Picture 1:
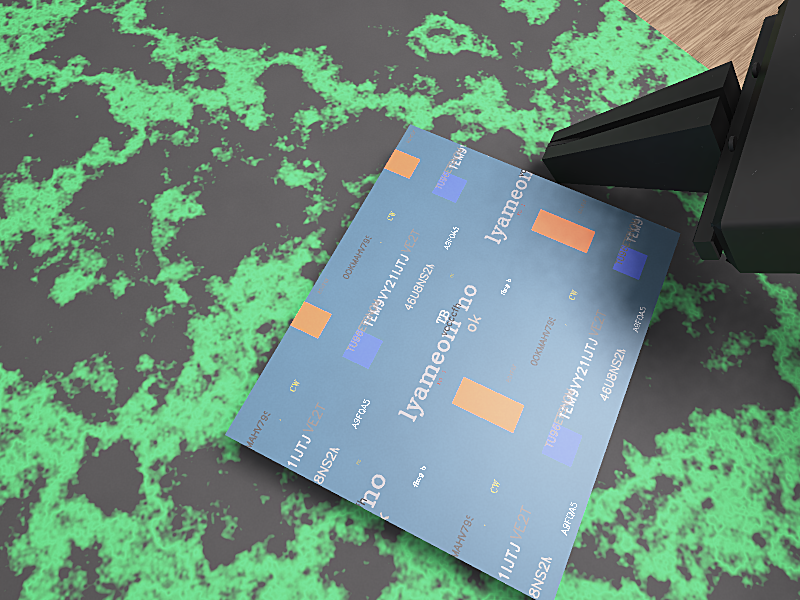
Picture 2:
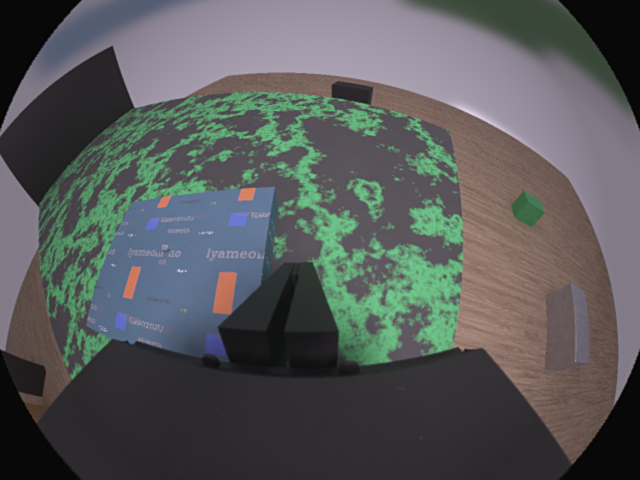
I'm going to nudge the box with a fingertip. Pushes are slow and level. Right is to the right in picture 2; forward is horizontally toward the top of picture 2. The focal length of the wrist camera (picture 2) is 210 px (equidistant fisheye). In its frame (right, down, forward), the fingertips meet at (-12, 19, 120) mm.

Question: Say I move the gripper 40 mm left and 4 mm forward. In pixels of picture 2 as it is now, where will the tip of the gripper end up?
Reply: (235, 265)

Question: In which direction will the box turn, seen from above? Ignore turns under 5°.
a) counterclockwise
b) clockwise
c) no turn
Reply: c

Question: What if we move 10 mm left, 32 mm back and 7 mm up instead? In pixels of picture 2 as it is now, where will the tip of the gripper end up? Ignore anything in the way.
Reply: (276, 325)

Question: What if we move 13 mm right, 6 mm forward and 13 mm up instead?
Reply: (321, 254)
